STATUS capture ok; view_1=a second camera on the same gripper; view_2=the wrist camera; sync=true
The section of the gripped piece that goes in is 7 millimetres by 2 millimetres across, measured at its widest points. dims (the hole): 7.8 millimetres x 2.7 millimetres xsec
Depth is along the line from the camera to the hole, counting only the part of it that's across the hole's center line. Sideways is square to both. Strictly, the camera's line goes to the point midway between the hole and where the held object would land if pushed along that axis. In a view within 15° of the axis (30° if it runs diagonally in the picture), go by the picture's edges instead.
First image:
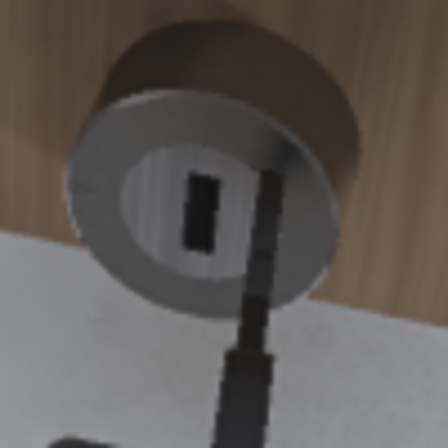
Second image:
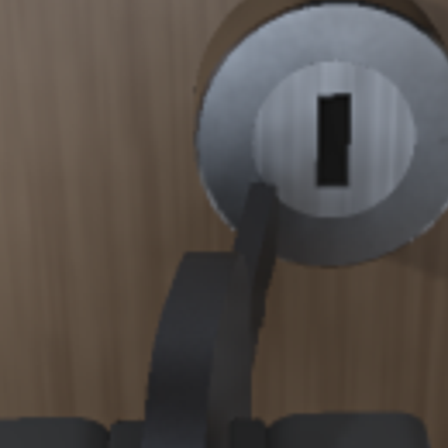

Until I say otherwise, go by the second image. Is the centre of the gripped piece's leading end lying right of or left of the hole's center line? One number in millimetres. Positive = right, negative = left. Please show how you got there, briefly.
Tip at [266, 211], hole at [333, 141]
Gap along the axis ≈ 1.2 mm
Pushed straight in, it lands at [266, 206]
Its miss has a component of 76.7 px left
Scale that way ≈ 12.36 px/mm
Offset = 76.7 / 12.36 = 6.2 mm
So: -6.2

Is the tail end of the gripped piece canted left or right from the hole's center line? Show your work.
Tip at [266, 211]
30 mm back along its center line: [224, 390]
If it were straight, that would be at [282, 385]
The difference has a component of 58.2 px left
At about 16.06 px/mm, that's 58.2 / 16.06 = 3.6 mm
Its tail end leans asin(3.6 / 30) = 7° that way, so its tip points right
So: Left

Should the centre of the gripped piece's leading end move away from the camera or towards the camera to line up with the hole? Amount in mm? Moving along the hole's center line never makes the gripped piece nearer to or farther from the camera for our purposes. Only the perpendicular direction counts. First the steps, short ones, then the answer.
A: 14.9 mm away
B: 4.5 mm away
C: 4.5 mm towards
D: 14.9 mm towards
The second image: tip at [266, 211], hole at [333, 141]
The first image: tip at [271, 182], hole at [201, 213]
Let g be the gap along the axis, d the offset away from the second image's camera, and s the offset to the right in the second image
s ≈ -6.2 mm
In the second image it looks 4.1 mm out along the axis: 0.32 g + 0.94 d + 0.08 s = 4.1
In the first image it looks -4.3 mm out along the axis: 0.62 g - 0.73 d + 0.28 s = -4.3
Solving: g = 1.2 mm, d = 4.5 mm
So: C
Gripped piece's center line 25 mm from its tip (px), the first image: [243, 395]
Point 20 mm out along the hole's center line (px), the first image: [138, 374]
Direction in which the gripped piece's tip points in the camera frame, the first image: [0.00, -0.68, 0.73]
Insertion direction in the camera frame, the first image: [0.12, -0.67, 0.73]
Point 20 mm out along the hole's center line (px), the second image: [356, 234]
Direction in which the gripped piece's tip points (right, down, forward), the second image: [0.12, -0.48, 0.87]
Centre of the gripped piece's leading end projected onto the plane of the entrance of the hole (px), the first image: [274, 173]

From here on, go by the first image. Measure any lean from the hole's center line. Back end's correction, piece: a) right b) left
b

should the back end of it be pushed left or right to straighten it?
left
